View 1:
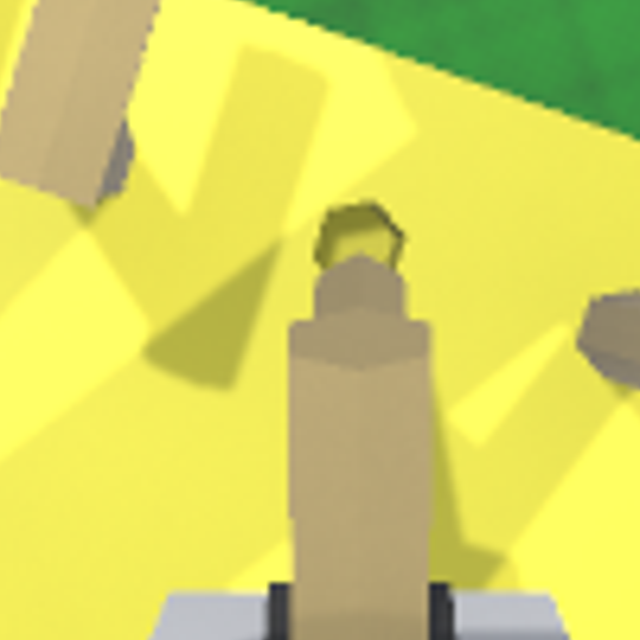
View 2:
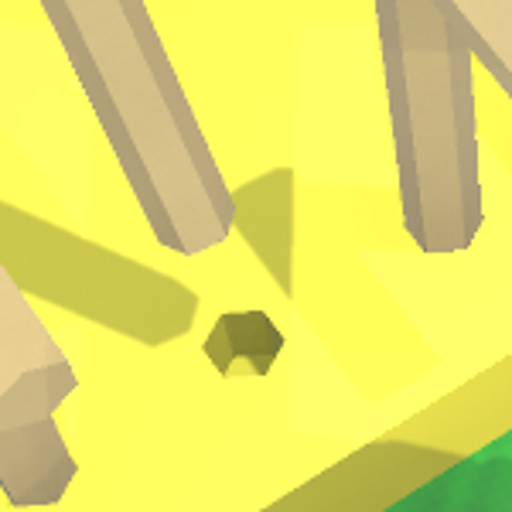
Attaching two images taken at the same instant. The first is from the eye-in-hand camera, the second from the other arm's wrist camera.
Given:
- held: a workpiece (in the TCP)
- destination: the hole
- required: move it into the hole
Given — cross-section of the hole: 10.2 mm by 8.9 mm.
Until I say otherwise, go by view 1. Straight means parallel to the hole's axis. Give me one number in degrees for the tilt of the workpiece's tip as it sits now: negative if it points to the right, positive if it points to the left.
-5°
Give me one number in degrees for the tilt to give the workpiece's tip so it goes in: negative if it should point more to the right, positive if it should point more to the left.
+5°
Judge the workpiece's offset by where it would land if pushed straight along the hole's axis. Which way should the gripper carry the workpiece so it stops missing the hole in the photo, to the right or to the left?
It should carry it to the right.
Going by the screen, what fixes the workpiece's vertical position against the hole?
Bring it higher
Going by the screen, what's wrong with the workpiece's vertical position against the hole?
It's low
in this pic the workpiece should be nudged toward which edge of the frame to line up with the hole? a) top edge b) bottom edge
a
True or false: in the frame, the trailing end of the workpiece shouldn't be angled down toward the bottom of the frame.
True
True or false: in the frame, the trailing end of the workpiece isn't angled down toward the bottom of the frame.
False
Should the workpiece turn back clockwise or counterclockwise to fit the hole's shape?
clockwise
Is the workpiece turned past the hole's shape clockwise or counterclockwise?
counterclockwise
